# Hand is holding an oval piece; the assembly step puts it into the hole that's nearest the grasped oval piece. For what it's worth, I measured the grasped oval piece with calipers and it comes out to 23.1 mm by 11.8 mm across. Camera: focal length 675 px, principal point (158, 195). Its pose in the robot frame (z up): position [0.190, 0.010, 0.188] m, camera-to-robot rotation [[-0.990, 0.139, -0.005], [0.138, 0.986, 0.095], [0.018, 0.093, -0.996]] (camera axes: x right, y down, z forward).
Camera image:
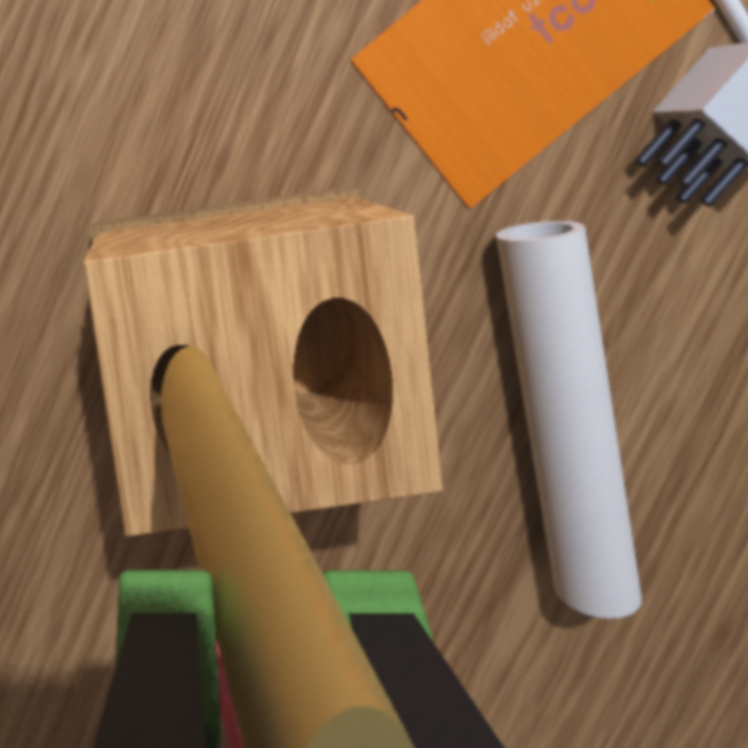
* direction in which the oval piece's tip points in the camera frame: [-0.10, -0.08, 0.99]
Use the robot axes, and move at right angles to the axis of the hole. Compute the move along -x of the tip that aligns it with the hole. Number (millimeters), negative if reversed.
-1
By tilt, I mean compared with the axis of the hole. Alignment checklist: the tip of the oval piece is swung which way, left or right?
left
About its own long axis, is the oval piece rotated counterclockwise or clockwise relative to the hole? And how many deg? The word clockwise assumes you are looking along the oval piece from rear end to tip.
clockwise, 8°
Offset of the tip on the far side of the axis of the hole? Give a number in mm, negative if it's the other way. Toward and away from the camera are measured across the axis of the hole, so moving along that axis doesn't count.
-3
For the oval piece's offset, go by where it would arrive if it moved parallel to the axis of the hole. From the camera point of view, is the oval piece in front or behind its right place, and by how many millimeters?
In front, 3 mm
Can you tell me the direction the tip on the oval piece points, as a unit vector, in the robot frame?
[0.08, 0.00, -1.00]
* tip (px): (189, 402)
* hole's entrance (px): (186, 404)
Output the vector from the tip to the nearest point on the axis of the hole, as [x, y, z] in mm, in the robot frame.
[0.8, 2.7, 0.0]
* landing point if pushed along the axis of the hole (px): (188, 391)
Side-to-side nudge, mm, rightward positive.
-1 mm
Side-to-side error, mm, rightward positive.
1 mm
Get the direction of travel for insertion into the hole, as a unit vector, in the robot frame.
[0.00, 0.00, -1.00]
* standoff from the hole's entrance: 5 mm
